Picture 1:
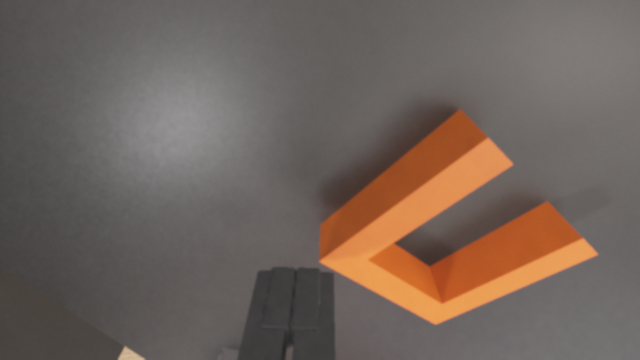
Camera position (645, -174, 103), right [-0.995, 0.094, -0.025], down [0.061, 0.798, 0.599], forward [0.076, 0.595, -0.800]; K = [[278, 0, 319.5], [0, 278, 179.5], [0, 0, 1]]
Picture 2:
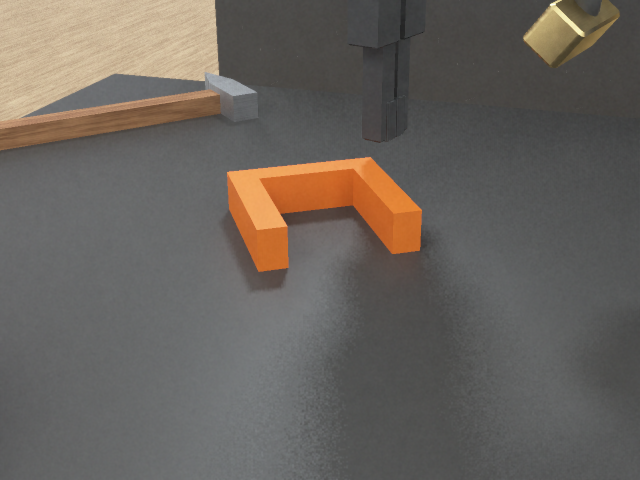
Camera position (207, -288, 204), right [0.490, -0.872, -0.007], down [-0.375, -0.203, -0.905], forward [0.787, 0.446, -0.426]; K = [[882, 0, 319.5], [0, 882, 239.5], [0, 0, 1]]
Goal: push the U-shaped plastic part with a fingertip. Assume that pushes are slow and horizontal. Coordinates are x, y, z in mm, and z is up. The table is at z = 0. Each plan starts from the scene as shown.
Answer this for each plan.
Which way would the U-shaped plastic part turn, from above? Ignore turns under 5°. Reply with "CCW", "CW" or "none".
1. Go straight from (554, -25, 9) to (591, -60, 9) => CCW
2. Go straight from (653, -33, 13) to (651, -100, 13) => CW
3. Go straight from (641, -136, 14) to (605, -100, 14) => CW
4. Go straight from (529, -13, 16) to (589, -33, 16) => CW
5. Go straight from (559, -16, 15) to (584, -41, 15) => none
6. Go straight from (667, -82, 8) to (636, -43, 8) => CCW
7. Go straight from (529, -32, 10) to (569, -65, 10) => CCW
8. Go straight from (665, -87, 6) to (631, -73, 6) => none
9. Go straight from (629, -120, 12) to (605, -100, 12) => CW
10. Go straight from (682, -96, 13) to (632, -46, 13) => CCW
